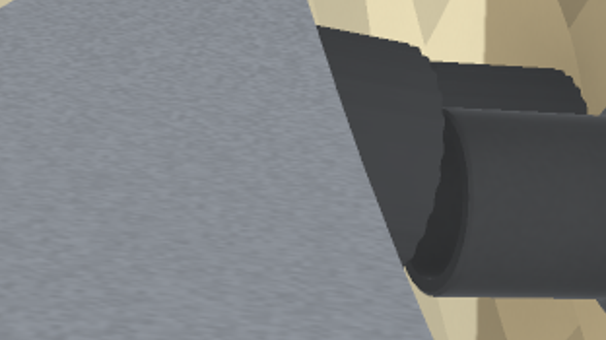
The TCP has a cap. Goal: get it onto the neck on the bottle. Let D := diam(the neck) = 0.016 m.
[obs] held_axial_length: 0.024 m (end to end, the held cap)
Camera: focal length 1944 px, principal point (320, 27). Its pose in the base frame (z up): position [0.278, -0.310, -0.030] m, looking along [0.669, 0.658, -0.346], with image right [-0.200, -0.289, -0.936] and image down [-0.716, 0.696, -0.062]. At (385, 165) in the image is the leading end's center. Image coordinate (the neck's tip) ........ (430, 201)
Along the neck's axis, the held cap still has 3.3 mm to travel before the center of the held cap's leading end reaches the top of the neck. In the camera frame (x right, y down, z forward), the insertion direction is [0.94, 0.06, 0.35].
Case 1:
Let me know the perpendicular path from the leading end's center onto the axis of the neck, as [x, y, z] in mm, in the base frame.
[-3.6, 0.2, 0.0]
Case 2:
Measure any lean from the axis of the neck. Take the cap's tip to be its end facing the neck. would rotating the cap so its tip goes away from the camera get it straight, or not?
no
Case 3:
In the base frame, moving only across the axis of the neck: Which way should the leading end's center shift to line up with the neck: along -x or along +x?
-x
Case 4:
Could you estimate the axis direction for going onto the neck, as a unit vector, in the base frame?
[0.00, 0.00, -1.00]
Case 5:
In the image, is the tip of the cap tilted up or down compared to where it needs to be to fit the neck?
down
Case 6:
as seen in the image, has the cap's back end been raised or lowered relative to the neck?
it's been raised.
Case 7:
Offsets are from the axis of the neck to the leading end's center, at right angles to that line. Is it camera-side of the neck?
No.
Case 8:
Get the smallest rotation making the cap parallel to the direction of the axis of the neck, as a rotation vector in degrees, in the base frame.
[-7, -3, 0]
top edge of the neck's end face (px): (433, 106)
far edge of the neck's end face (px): (394, 199)
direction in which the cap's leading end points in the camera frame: [0.91, 0.18, 0.38]
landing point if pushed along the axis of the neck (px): (420, 167)
